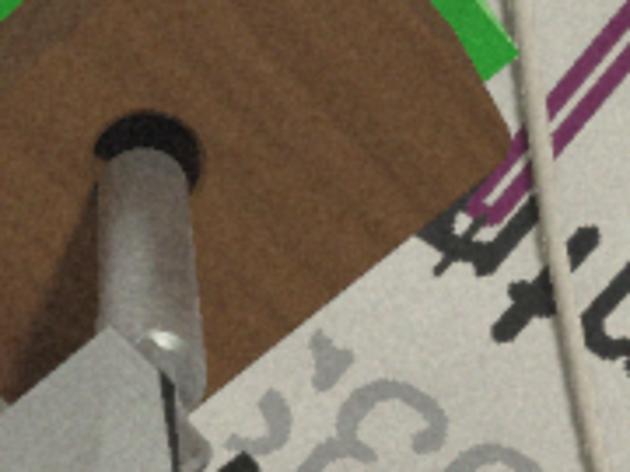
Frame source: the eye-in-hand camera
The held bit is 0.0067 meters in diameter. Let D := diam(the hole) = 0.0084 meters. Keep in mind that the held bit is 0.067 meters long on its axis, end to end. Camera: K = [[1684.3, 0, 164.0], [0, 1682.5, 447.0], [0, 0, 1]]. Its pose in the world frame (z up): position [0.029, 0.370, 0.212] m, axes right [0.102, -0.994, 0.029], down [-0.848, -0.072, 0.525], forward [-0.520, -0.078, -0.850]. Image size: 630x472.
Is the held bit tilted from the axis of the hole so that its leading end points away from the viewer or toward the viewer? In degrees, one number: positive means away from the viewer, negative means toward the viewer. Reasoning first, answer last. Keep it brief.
If it were straight, the held bit would be seen about 23° from end-on
It's seen about 23° from end-on
Its tail end leans 23 - 23 = 0°
=> 0
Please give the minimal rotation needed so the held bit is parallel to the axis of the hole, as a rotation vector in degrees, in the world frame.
[0, 0, 0]
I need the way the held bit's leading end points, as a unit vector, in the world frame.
[0.00, 0.00, -1.00]
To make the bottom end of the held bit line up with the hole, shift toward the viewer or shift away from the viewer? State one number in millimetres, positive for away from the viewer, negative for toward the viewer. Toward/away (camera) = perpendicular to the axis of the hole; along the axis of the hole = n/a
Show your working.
Leading end at (142,186), hole at (145,168)
Gap along the axis ≈ 1.7 mm
Pushed straight in, it lands at (142,177)
Its miss has a component of 9.3 px away from the viewer
Scale that way ≈ 12.35 px/mm
Offset = 9.3 / 12.35 = 0.8 mm
=> -0.8
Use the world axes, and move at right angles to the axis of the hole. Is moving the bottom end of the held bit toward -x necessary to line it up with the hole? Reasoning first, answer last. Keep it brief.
Move to the right ≈ 0.3 mm, along [0.14, -0.99, 0.00]
Move away from the viewer ≈ -0.8 mm, along [-0.99, -0.14, 0.00]
x: 0.3 × 0.14 + -0.8 × -0.99 = 0.8 mm
=> No
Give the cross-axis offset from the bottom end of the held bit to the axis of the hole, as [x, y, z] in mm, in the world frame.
[0.8, -0.2, 0.0]
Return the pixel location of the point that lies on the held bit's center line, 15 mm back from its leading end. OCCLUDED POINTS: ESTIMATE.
(146,274)
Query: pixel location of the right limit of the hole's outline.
(201,165)
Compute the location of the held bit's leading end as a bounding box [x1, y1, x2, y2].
[107, 153, 178, 218]
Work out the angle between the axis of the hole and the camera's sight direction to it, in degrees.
22
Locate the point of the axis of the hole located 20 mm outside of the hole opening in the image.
(151,285)
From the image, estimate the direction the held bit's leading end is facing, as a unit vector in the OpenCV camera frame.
[-0.03, -0.53, 0.85]
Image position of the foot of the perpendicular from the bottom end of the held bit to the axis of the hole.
(146,177)
